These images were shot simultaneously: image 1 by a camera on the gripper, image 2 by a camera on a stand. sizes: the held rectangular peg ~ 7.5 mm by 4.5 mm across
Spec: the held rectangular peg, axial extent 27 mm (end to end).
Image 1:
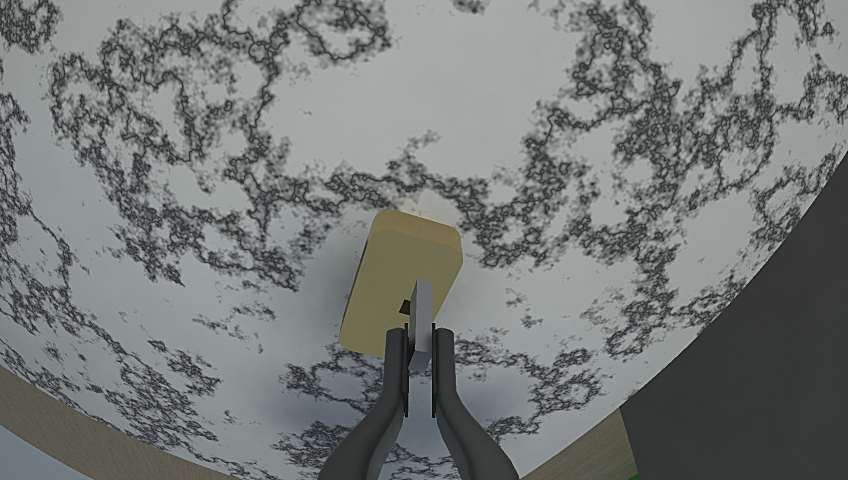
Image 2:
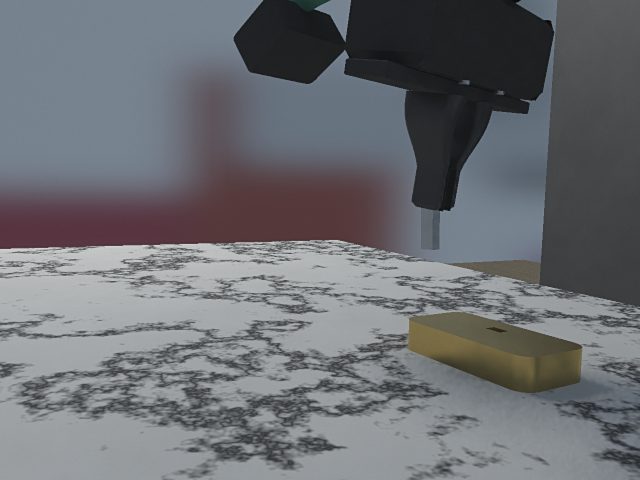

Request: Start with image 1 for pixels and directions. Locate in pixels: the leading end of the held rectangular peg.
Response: (421, 290)
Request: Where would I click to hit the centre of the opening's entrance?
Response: (407, 307)
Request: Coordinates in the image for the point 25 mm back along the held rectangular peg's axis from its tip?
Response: (420, 354)
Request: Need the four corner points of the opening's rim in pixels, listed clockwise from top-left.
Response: (404, 299), (416, 302), (410, 315), (398, 312)
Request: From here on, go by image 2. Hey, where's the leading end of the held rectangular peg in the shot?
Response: (430, 249)
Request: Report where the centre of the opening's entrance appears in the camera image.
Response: (496, 329)
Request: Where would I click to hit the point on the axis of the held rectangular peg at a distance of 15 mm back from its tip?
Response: (430, 216)
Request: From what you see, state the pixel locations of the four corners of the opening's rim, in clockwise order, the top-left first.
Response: (485, 328), (493, 327), (508, 331), (499, 332)
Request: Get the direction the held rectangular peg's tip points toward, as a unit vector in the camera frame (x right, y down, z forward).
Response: [0.01, 1.00, 0.07]
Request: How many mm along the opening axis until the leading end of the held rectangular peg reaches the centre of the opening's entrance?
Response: 30 mm
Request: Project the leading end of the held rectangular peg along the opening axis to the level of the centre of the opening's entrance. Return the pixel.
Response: (427, 313)
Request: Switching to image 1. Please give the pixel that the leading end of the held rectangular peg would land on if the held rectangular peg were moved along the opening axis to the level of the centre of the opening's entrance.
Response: (422, 231)
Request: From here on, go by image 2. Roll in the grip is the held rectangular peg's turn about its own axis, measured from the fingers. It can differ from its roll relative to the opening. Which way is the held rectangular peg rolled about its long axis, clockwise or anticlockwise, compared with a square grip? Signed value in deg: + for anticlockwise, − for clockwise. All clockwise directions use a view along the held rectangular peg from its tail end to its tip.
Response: -15.9
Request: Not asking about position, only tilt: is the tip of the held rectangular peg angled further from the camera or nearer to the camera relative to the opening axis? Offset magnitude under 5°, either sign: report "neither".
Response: neither
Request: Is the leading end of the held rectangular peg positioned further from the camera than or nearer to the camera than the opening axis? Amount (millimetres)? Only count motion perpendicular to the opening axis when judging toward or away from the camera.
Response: Further, 22 mm
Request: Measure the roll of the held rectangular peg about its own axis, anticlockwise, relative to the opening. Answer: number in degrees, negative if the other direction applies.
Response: 3.2
